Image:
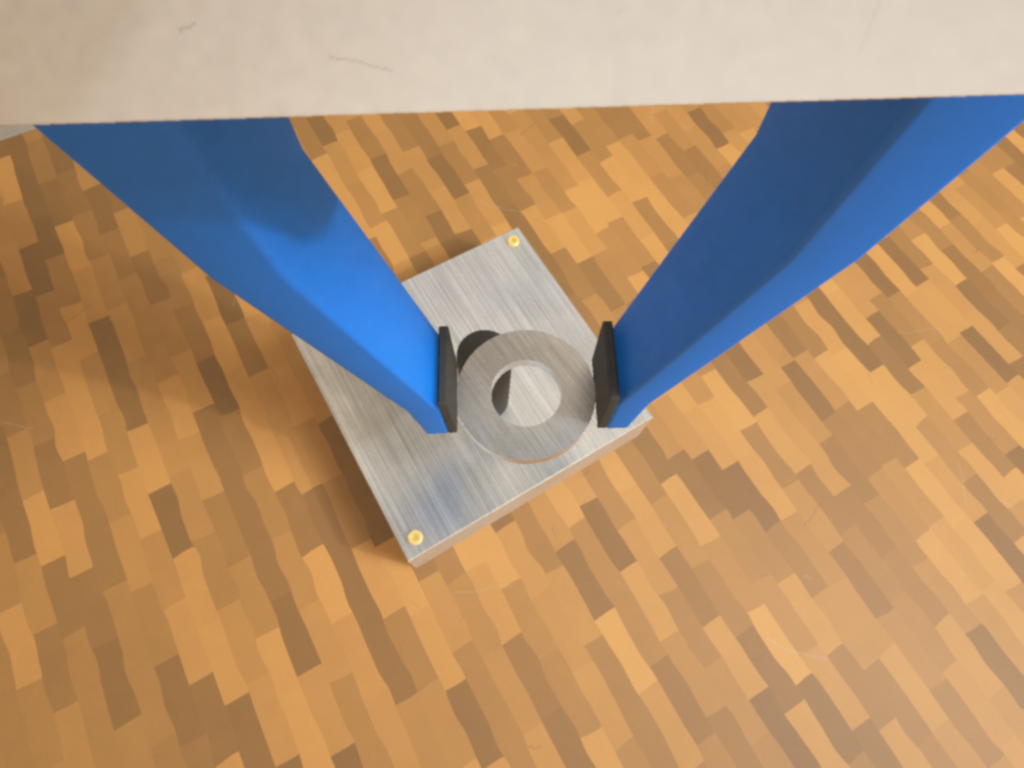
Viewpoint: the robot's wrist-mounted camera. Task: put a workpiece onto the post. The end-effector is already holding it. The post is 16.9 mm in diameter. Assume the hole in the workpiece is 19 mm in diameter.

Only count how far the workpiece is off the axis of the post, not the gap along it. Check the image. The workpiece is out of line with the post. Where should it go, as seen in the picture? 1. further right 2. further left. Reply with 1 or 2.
2
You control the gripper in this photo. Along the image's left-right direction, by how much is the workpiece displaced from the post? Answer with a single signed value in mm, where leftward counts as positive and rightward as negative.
-12.6 mm
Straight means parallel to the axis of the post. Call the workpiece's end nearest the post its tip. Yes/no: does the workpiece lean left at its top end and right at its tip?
yes
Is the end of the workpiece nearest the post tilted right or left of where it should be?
right
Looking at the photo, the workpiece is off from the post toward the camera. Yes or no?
Yes
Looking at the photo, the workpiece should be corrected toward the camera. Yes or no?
No
